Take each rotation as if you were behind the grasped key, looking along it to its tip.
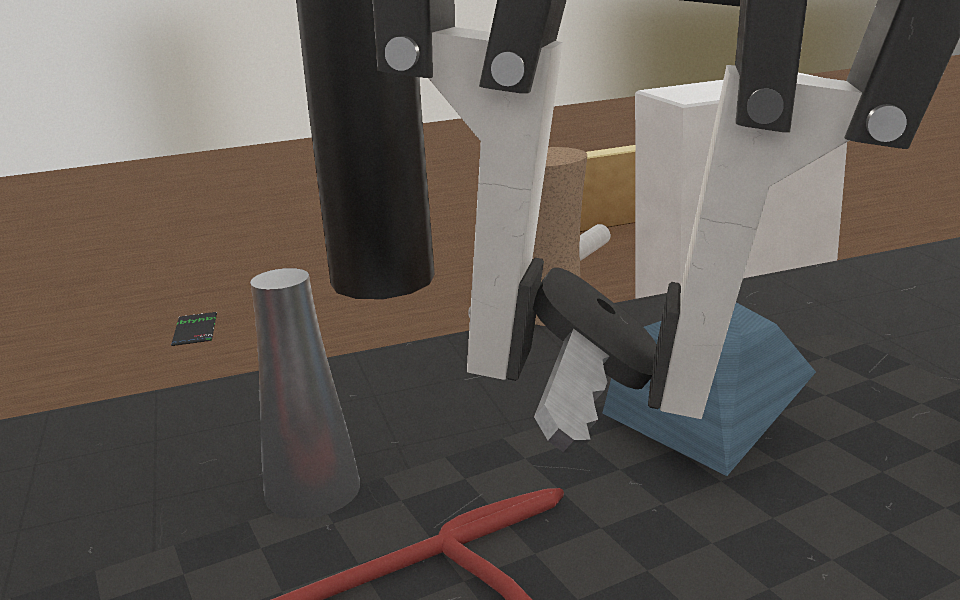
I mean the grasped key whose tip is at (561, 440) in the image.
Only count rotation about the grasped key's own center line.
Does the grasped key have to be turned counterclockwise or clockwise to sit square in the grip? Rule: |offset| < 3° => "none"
Clockwise
